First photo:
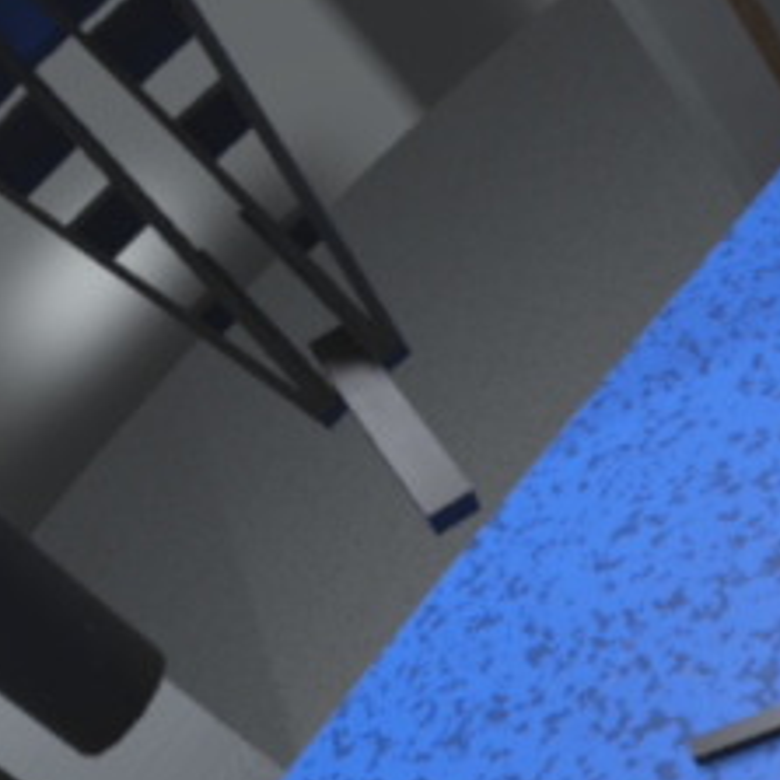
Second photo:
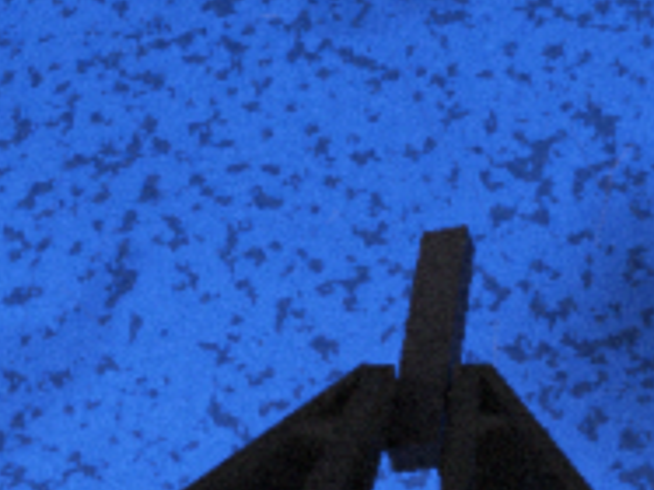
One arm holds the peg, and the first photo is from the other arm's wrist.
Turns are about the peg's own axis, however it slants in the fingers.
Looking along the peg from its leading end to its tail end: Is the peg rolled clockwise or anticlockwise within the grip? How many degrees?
clockwise, 13 degrees
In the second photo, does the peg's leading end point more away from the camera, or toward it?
away
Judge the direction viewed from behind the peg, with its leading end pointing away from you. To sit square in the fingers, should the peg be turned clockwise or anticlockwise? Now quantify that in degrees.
clockwise, 13 degrees
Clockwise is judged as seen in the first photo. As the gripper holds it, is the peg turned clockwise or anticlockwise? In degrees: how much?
clockwise, 13 degrees
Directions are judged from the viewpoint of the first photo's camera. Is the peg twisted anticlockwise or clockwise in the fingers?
clockwise
